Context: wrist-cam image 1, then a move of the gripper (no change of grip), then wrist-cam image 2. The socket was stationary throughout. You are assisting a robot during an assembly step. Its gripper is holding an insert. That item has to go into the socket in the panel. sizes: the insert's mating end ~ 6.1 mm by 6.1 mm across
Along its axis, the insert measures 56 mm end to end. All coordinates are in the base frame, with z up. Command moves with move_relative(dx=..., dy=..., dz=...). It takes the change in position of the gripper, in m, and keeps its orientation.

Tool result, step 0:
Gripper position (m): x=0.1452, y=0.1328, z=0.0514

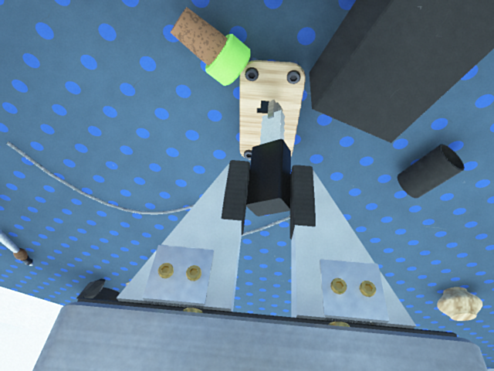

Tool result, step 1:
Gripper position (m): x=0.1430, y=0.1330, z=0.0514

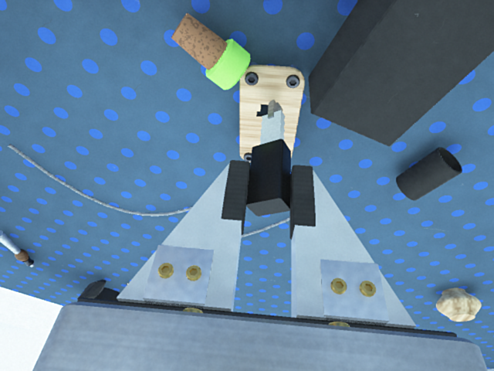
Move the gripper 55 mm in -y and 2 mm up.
move_relative(dx=0.0000, dy=-0.0550, dz=0.0020)
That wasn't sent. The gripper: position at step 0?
x=0.1452, y=0.1328, z=0.0514
